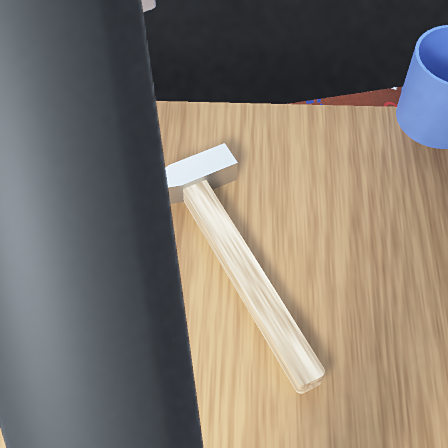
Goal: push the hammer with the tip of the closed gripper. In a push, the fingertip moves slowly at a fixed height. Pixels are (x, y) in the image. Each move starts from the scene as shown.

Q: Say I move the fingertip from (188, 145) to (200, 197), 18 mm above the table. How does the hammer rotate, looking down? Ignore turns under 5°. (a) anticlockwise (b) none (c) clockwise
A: b

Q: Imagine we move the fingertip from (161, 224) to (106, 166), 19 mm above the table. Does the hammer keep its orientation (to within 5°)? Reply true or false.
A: false

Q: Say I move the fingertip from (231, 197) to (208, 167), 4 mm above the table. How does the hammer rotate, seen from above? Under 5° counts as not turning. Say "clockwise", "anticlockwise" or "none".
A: anticlockwise

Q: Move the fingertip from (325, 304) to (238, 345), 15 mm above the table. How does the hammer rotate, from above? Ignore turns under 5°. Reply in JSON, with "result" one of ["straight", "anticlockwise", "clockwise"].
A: {"result": "clockwise"}

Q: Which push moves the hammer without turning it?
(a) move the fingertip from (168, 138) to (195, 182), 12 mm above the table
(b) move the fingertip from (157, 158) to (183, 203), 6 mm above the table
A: (a)

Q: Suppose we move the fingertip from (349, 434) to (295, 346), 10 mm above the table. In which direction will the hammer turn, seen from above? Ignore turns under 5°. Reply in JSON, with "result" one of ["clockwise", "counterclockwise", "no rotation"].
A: {"result": "no rotation"}

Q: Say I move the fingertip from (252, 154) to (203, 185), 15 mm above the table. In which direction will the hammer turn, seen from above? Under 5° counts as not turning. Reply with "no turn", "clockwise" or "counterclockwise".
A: no turn

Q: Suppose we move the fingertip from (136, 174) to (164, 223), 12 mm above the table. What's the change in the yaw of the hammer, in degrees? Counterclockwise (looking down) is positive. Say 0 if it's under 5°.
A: 37

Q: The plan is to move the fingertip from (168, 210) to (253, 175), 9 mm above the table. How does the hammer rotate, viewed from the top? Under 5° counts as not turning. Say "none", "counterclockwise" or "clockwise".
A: counterclockwise

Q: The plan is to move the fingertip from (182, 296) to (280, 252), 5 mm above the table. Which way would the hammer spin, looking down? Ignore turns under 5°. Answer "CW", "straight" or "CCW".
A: CCW

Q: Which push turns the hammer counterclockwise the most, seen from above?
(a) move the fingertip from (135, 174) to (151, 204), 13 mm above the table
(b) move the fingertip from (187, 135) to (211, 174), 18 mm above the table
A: (a)

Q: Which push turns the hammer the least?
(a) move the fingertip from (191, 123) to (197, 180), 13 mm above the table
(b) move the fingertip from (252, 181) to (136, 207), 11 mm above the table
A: (a)
